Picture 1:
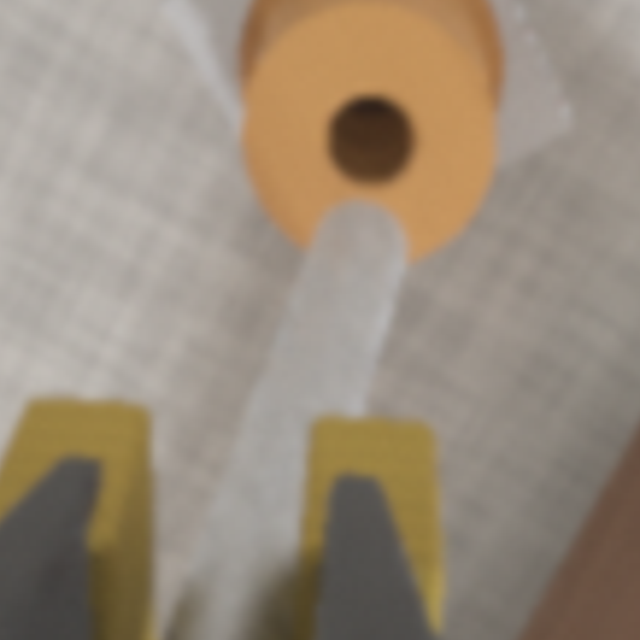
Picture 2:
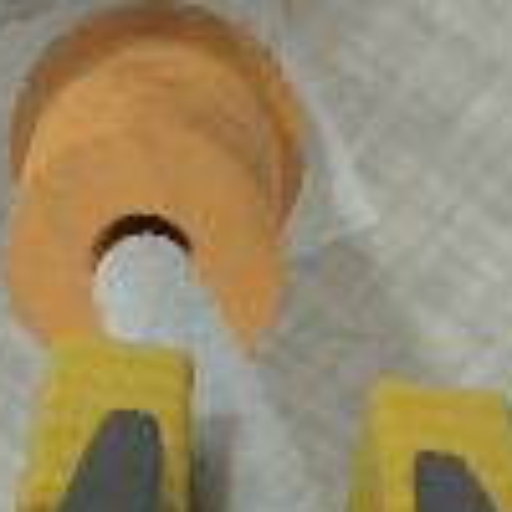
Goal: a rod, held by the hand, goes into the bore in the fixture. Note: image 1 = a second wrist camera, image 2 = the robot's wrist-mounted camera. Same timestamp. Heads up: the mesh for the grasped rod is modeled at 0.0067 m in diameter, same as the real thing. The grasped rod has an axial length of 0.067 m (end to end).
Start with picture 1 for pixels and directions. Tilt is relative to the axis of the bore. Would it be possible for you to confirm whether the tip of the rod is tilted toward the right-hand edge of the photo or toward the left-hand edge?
It is tilted toward the right-hand edge.
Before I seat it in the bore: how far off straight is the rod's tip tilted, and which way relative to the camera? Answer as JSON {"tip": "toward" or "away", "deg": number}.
{"tip": "toward", "deg": 10}
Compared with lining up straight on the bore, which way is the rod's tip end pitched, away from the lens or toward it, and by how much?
Toward the lens, 10°
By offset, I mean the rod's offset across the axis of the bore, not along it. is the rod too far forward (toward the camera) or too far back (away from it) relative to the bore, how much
too far back, 3.9 mm
